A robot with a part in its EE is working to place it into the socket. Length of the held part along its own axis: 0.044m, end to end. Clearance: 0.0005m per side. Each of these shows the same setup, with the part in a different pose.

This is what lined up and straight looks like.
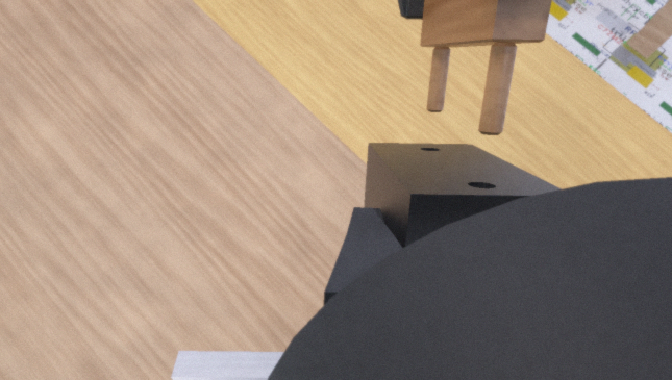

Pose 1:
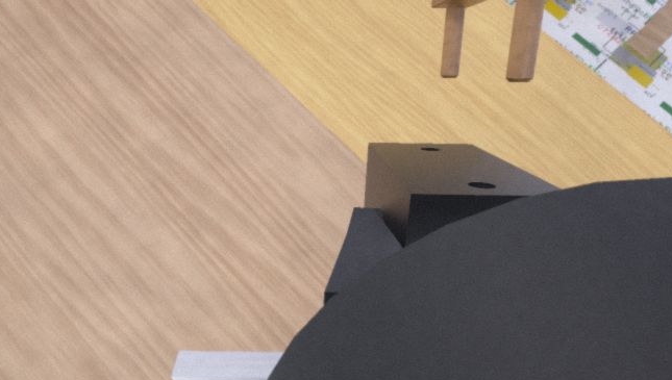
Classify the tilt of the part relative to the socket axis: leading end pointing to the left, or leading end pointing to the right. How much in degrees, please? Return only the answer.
right, 1.8 deg

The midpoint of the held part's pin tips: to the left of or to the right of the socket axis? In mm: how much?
right, 2.9 mm

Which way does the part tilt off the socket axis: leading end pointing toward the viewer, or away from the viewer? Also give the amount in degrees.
toward, 0.9 deg

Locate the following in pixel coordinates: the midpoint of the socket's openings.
(451, 164)

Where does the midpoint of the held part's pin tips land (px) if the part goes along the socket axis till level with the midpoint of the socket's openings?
(464, 171)

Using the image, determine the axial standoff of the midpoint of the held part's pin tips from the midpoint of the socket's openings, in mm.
19.0 mm

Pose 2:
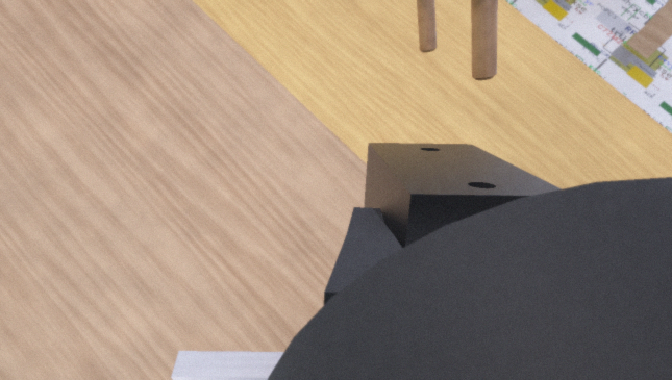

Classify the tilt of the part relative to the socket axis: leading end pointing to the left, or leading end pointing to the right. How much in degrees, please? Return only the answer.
right, 8.8 deg

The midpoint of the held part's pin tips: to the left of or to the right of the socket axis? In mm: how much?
left, 2.9 mm

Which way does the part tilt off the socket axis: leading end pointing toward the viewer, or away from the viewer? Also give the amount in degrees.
away, 10.8 deg

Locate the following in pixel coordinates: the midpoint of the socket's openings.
(451, 164)

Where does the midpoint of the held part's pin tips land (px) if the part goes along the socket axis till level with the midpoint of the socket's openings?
(439, 162)

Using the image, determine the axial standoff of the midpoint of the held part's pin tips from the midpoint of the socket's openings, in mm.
22.1 mm

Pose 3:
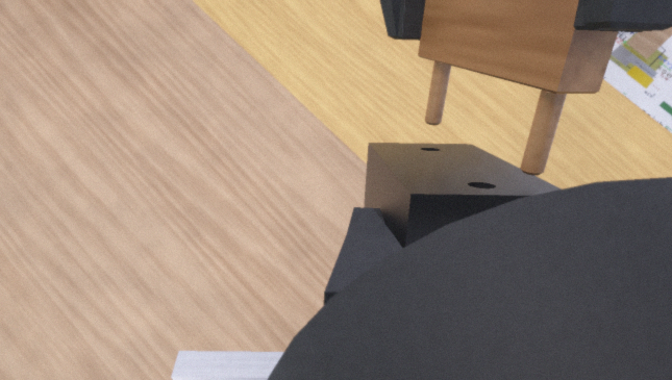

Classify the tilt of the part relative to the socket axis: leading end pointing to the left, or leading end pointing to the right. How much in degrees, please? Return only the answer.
left, 3.4 deg

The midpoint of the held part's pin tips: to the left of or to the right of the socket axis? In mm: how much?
right, 4.3 mm

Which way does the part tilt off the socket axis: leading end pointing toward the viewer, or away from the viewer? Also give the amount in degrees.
away, 5.4 deg

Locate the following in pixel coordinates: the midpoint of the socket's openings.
(451, 164)

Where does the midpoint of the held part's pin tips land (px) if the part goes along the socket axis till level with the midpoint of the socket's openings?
(471, 165)

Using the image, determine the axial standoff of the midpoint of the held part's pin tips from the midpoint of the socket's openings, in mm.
4.7 mm
